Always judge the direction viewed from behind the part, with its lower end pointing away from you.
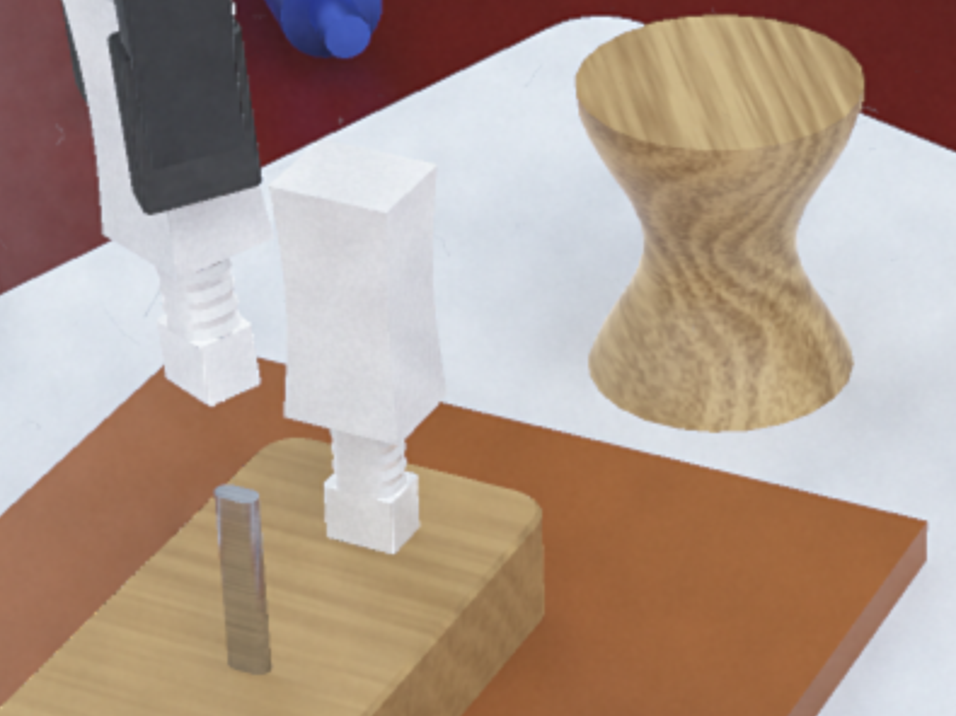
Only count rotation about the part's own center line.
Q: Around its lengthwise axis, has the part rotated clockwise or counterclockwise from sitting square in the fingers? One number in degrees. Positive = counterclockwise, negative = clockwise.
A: 17
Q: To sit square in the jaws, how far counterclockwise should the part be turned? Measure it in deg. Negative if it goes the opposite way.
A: -17
